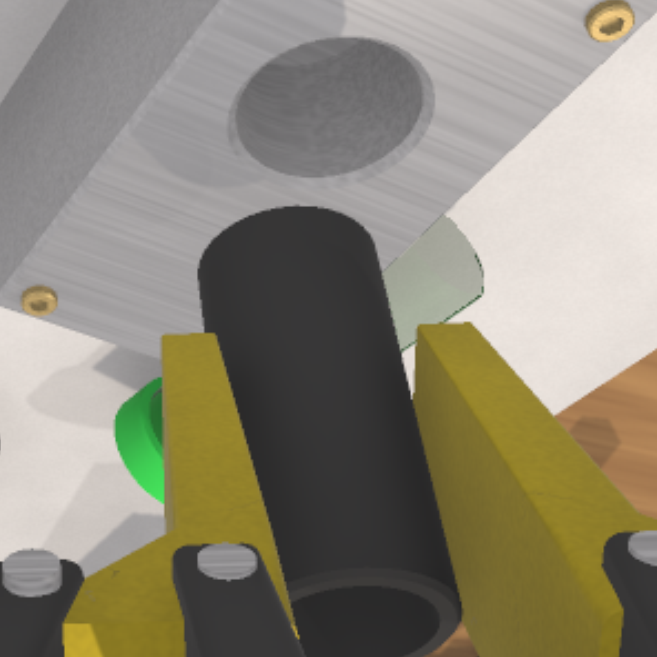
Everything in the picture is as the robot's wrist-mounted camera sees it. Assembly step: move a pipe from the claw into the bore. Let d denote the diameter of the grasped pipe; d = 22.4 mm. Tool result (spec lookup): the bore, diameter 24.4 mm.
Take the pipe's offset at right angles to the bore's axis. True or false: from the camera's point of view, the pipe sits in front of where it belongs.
False

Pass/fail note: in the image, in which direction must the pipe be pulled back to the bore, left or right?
Right

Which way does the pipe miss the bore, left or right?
left
